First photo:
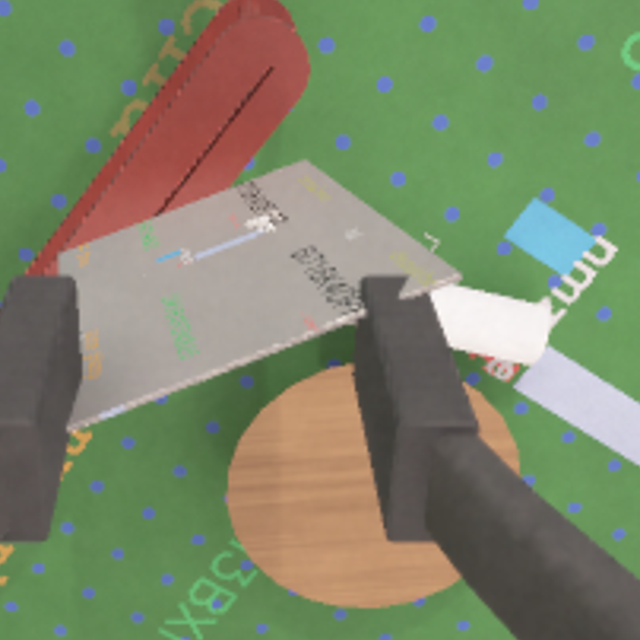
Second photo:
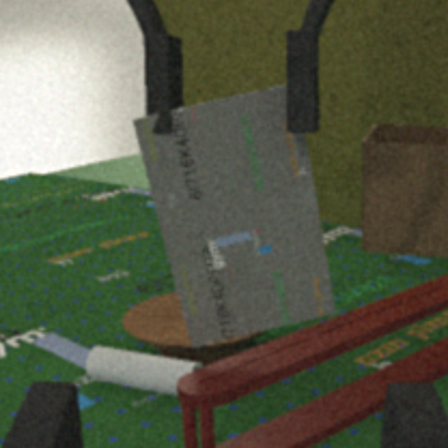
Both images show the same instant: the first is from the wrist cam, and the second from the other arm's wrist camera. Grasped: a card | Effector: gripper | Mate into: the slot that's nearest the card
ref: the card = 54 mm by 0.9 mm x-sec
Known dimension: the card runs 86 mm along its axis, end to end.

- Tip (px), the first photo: x=183, y=208
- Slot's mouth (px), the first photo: x=192, y=169
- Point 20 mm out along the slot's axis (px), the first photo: x=190, y=200
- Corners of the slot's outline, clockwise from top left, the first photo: x=266, y=68, x=270, y=72, x=123, y=262, x=119, y=259
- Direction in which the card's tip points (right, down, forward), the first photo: [-0.15, -0.28, 0.95]
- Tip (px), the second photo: x=264, y=330
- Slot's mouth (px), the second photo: x=257, y=359
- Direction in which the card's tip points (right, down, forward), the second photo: [0.20, 0.83, 0.51]
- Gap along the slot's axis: 9.3 mm
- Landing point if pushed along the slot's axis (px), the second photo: x=264, y=353
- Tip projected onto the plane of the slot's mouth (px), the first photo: x=184, y=193

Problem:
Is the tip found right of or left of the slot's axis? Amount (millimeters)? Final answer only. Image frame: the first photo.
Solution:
Left, 1.3 mm

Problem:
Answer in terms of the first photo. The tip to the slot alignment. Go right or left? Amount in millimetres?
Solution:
Right, 1.3 mm

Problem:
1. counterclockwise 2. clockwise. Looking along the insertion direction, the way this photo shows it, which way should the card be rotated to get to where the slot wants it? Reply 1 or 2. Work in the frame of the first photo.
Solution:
1

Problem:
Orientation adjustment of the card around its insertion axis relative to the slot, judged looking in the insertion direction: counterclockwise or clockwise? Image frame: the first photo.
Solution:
counterclockwise

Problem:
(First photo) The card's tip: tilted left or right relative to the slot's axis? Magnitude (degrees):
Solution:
Left, 8 deg

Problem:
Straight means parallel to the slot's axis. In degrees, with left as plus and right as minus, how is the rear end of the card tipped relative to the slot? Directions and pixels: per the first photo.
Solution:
-8°

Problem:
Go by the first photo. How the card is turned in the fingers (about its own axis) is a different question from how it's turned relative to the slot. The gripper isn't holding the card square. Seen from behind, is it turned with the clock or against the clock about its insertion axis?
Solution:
It's turned against the clock.

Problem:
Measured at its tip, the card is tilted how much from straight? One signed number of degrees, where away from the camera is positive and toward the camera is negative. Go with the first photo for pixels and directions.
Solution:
+7°

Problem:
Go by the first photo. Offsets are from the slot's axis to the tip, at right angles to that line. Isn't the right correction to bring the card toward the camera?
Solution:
Yes

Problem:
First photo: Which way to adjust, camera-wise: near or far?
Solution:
Near.

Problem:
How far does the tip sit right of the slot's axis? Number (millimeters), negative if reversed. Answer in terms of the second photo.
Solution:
2.7
